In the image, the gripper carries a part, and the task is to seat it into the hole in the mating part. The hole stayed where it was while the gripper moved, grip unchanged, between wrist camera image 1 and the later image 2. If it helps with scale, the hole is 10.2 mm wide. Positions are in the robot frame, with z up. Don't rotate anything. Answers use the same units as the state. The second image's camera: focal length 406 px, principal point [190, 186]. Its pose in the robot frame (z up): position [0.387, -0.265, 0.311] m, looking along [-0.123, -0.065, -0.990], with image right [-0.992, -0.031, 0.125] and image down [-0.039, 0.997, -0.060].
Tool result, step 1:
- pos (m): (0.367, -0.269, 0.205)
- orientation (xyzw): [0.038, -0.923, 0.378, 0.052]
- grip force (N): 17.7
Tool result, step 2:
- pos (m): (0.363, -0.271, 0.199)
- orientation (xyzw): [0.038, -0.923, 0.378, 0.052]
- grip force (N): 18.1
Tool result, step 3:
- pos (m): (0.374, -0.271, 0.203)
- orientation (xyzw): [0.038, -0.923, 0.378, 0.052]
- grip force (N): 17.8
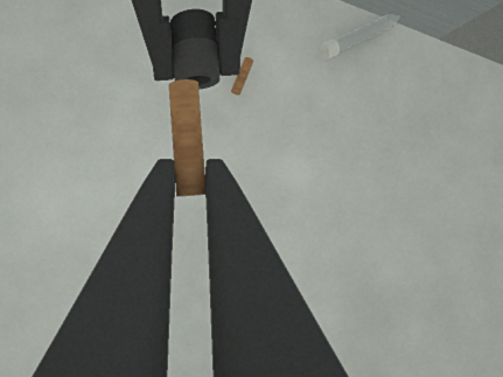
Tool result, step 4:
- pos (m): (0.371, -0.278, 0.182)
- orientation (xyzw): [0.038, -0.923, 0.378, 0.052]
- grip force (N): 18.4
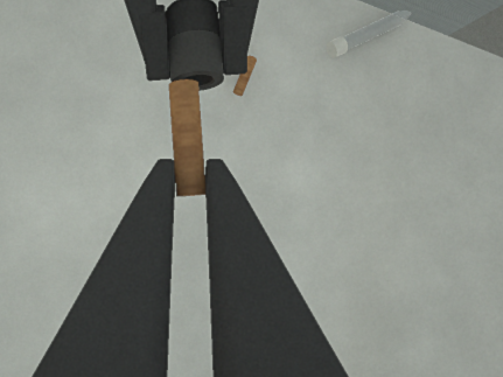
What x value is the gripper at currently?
0.371 m

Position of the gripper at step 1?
(0.367, -0.269, 0.205)
